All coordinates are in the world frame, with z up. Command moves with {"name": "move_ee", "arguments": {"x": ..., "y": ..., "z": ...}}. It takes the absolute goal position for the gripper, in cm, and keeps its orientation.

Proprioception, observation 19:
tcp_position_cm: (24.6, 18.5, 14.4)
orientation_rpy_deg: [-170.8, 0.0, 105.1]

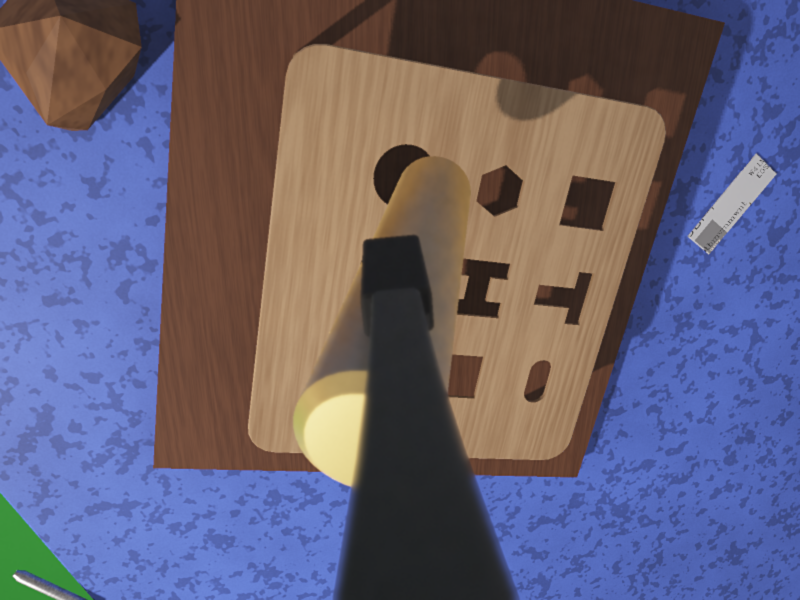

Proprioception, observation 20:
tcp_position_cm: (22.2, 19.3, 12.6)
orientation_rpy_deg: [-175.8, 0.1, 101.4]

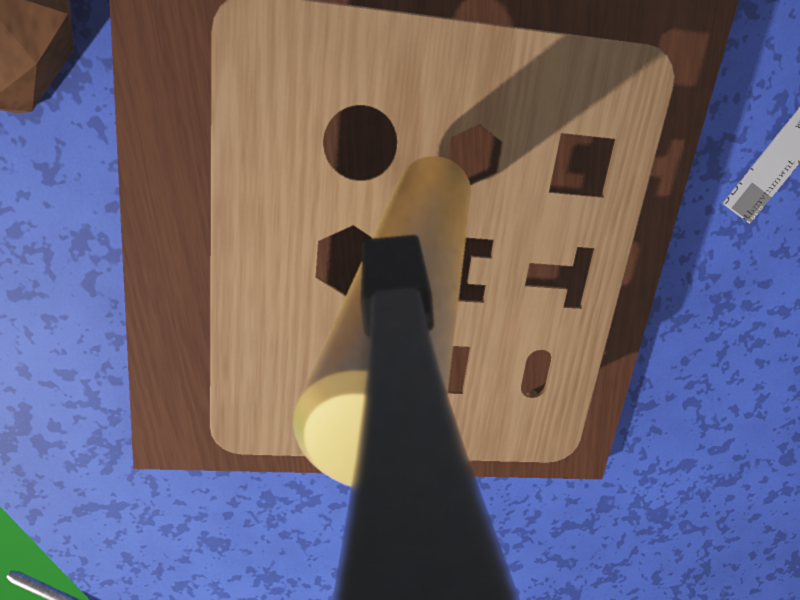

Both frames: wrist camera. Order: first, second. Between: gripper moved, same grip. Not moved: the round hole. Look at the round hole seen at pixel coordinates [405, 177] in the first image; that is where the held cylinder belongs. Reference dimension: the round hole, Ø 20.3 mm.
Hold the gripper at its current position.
{"name": "move_ee", "arguments": {"x": 22.2, "y": 19.3, "z": 12.6}}

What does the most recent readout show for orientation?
[-175.8, 0.1, 101.4]

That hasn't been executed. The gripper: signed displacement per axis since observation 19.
(-2.4, 0.8, -1.8)
